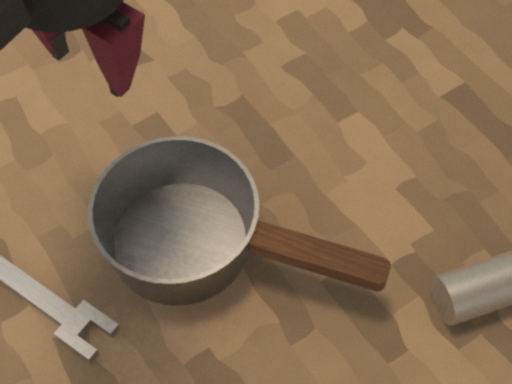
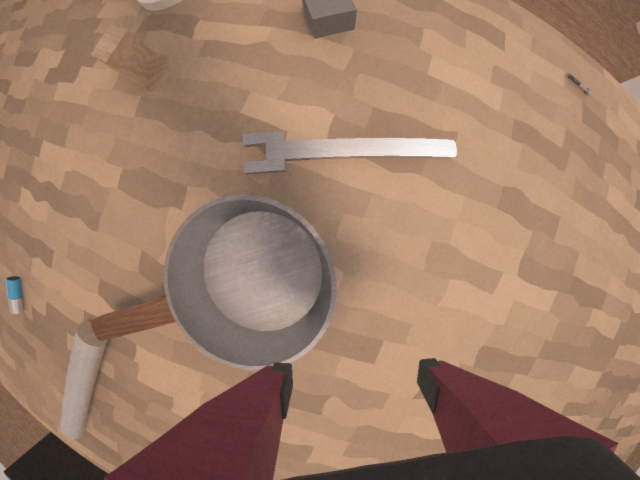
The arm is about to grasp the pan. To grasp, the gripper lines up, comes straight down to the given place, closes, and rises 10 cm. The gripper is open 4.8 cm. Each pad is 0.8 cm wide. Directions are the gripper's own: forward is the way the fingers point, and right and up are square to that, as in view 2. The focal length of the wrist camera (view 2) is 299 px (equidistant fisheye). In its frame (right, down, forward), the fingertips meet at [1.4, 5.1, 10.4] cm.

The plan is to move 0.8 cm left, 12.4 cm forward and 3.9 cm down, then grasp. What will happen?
A finger hits the pan on the way in.

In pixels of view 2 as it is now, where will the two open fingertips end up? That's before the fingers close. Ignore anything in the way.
[302, 337] and [362, 337]

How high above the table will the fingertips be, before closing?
3.2 cm
